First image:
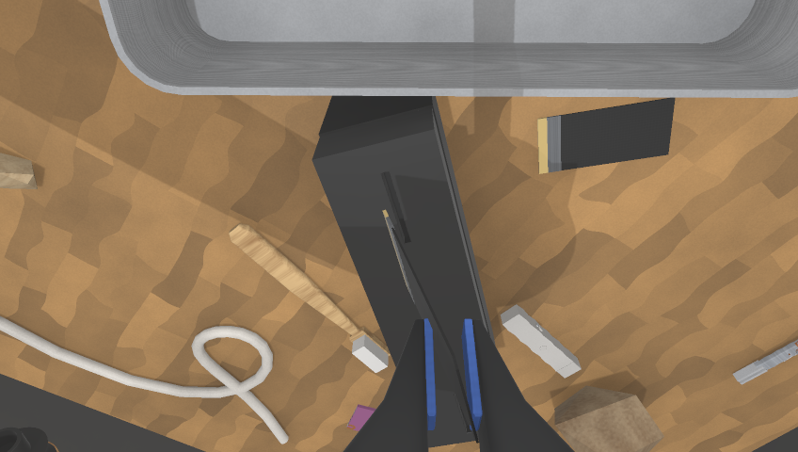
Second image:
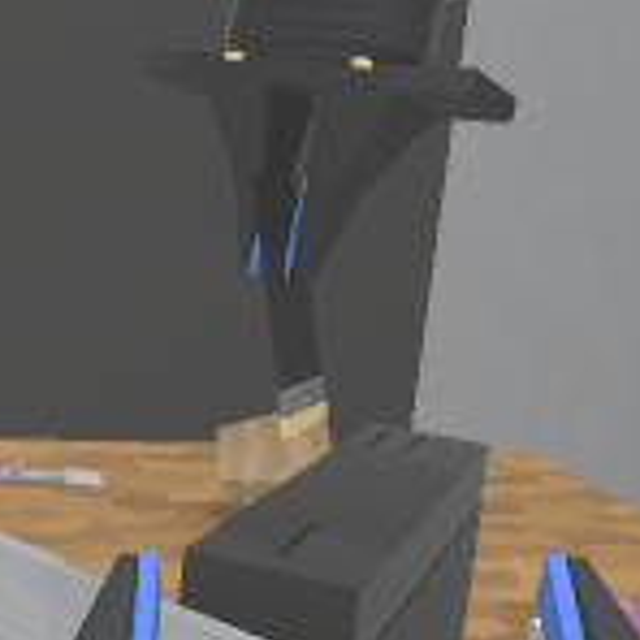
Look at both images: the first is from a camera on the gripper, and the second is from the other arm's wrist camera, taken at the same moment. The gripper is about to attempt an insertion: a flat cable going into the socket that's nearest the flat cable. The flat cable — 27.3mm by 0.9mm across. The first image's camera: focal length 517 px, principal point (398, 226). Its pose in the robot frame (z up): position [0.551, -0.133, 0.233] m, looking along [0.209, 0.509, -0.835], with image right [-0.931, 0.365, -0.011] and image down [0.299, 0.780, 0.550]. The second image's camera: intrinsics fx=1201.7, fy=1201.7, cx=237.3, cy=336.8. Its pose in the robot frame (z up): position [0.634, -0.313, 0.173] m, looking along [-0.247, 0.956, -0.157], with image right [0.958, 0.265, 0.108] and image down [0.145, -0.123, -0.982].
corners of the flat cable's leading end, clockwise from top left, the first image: (382, 211), (385, 210), (408, 282), (405, 284)

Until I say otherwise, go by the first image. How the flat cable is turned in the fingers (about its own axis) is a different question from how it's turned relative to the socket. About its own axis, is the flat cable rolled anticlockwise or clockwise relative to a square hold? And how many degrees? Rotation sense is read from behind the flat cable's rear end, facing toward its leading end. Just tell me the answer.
anticlockwise, 15 degrees

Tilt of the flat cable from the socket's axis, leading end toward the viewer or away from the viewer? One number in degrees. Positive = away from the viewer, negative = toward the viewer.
4

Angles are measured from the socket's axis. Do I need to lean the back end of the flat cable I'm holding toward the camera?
No.
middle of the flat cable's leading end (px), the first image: (396, 248)

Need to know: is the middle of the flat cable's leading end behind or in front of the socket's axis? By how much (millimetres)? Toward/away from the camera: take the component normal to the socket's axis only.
in front, 2.9 mm

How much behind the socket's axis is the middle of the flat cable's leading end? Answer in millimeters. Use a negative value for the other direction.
-2.9
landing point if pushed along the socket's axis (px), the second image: (293, 538)
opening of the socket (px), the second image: (300, 536)

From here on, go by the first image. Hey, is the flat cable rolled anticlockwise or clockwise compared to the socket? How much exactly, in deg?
clockwise, 1 degree
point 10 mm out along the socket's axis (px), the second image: (306, 495)
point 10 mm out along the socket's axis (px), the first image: (396, 225)
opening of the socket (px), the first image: (396, 209)
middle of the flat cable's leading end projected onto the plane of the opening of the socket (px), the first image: (397, 202)
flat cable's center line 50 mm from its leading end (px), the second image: (277, 207)
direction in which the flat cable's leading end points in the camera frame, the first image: [-0.24, -0.48, 0.84]
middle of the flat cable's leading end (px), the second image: (306, 426)

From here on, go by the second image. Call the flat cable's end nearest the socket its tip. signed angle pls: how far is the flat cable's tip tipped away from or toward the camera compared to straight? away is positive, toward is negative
-5°

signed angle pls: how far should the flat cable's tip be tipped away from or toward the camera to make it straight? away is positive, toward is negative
+5°

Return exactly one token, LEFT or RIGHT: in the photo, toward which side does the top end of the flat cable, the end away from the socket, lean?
LEFT
